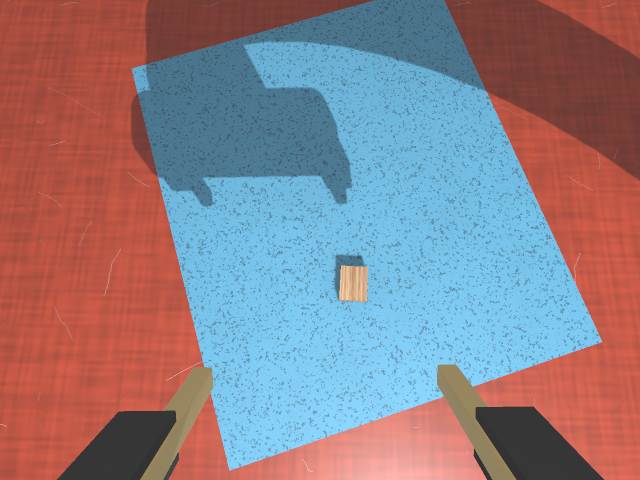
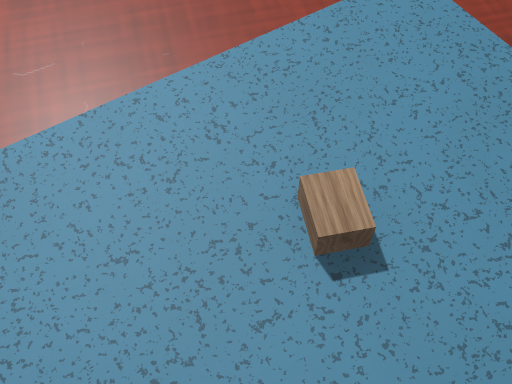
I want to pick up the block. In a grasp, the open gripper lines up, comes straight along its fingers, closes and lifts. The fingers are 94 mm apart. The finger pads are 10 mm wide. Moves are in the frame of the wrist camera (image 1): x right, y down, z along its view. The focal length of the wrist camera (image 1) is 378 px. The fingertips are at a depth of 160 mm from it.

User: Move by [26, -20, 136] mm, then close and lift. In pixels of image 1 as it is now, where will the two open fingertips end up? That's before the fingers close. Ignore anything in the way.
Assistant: [296, 288] and [416, 286]

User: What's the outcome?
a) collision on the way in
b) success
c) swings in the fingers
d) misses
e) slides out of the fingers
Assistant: d
